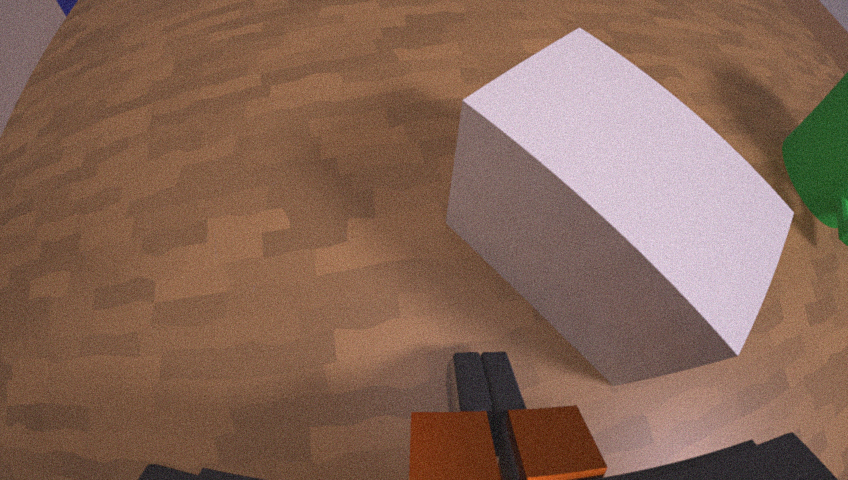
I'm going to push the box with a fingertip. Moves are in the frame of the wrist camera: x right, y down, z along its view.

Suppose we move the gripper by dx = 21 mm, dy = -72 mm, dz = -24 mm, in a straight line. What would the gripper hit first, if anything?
The box
